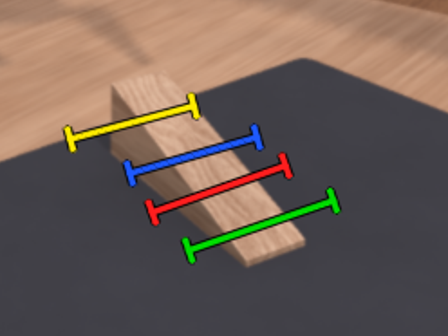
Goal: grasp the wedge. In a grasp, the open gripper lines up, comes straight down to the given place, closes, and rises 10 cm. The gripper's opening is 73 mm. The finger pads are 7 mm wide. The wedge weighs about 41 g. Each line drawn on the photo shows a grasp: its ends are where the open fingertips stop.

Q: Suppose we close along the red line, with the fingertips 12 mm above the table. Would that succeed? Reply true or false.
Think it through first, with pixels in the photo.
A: Open fingertips: (152, 212) and (285, 165)
Way in: clear.
The fingers overlap it by 4 mm from their tips.
Width at the pads: 29 mm
Once gripped, the pads press on it head-on.
Weight: about 41 g
Center of mass: (180, 156), 32 mm horizontally from the middle of where it's gripped
The pads can hold that.
Answer: true
